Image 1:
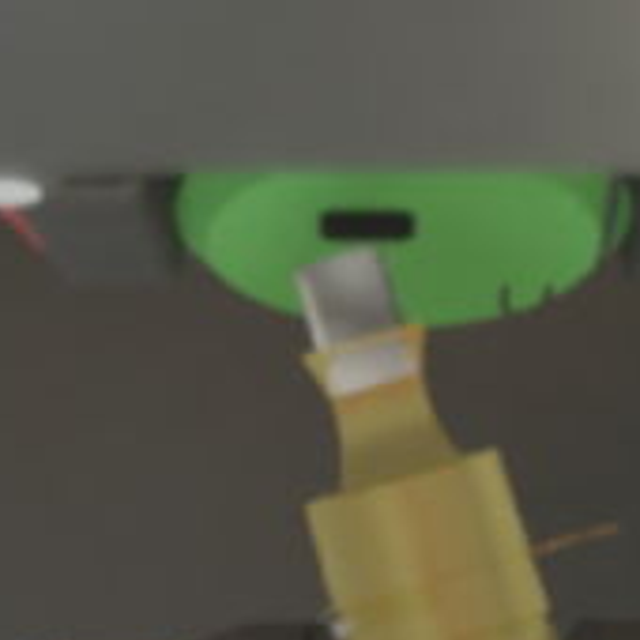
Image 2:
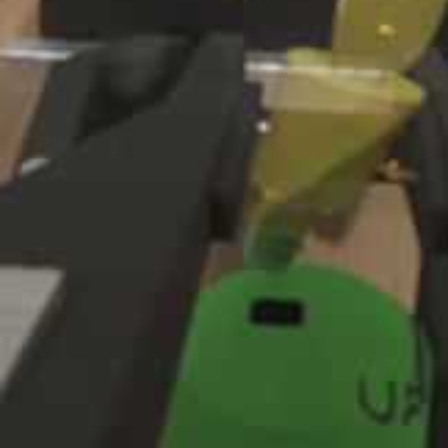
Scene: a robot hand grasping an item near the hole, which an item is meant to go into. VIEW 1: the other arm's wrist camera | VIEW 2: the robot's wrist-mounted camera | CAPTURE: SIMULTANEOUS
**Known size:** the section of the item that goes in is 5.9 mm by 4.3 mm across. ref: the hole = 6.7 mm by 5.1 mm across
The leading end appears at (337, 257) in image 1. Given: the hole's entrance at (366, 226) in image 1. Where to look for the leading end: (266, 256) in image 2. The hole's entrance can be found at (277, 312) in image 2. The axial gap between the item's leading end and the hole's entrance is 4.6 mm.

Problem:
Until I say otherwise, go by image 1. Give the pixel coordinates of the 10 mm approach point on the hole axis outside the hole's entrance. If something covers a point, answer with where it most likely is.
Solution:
(366, 361)
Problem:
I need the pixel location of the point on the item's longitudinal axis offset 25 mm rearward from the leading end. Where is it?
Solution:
(444, 624)
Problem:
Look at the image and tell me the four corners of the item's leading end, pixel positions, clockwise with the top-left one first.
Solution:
(294, 268), (383, 242), (380, 246), (294, 271)
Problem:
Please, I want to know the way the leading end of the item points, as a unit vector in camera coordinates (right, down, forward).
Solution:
[-0.28, -0.96, -0.03]
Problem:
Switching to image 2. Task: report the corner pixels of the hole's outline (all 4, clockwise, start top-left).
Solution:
(251, 296), (306, 300), (303, 328), (246, 324)
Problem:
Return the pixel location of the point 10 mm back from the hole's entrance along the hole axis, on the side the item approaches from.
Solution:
(279, 240)
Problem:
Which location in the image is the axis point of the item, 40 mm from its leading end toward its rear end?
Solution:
(377, 32)
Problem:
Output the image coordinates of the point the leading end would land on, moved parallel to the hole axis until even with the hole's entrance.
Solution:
(266, 286)
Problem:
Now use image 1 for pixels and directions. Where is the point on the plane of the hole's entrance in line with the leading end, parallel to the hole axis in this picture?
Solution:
(338, 194)
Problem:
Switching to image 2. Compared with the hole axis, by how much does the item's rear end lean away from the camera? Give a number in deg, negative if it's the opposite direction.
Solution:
-24
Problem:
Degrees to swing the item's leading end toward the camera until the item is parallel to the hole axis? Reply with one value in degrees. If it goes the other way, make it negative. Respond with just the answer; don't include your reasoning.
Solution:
24
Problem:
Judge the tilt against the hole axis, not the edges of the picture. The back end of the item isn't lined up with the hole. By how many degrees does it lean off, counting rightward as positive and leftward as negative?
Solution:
+14°
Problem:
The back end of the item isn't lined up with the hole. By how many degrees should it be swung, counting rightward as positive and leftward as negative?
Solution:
-14°
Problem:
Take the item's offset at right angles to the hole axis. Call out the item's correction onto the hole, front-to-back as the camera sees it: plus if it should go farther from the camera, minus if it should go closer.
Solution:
-4.8 mm
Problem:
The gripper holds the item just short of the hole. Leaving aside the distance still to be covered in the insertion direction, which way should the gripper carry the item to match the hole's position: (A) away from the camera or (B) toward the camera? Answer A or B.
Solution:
B
